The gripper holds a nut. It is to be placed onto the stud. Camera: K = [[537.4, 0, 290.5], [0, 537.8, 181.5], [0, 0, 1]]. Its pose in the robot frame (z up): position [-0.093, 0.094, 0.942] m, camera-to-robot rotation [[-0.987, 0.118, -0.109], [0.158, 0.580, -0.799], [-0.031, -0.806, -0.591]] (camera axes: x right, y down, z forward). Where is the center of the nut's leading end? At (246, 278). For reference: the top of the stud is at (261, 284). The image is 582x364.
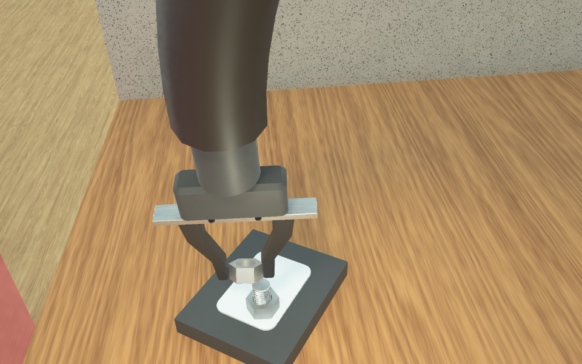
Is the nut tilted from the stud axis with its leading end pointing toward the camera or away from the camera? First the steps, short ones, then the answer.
If it were straight, the nut would be seen about 44° from end-on
It's seen about 70° from end-on
Its upper end leans 70 - 44 = 26° away from the camera, so its leading end points toward the camera
Answer: toward
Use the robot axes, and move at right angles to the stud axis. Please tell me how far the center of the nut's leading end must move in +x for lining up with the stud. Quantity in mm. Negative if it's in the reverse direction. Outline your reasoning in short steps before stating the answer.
Move right ≈ 12.0 mm, along [-1.00, 0.03, 0.00]
Move away from the camera ≈ -1.0 mm, along [-0.03, -1.00, 0.00]
x: 12.0 × -1.0 + -1.0 × -0.03 = -12.0 mm
Answer: -12.0
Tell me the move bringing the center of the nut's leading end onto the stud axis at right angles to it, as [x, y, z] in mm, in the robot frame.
[-12.0, 1.3, 0.0]
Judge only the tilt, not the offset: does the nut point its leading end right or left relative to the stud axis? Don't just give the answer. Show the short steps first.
Leading end at (246, 278)
10 mm back along its center line: (246, 267)
If it were straight, that would be at (245, 270)
The difference has a component of 0.9 px right
At about 1.19 px/mm, that's 0.9 / 1.19 = 0.8 mm
Its upper end leans asin(0.8 / 10) = 5° that way, so its leading end points left
Answer: left
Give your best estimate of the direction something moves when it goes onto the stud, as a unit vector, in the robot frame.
[0.00, 0.00, -1.00]
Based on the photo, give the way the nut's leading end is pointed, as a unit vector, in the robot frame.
[0.09, 0.44, -0.90]
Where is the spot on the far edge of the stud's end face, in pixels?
(260, 278)
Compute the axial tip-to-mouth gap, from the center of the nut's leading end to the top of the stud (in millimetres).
8.6 mm
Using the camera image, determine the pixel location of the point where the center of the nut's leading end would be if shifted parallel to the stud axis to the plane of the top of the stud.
(247, 285)
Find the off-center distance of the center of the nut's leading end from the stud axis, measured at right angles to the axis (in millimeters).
12.1 mm
